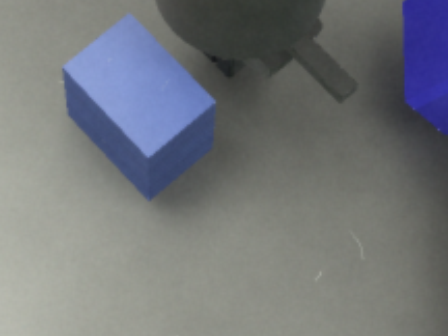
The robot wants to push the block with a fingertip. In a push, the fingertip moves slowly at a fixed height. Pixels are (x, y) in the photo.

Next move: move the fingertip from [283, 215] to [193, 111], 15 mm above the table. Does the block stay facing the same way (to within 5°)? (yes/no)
no
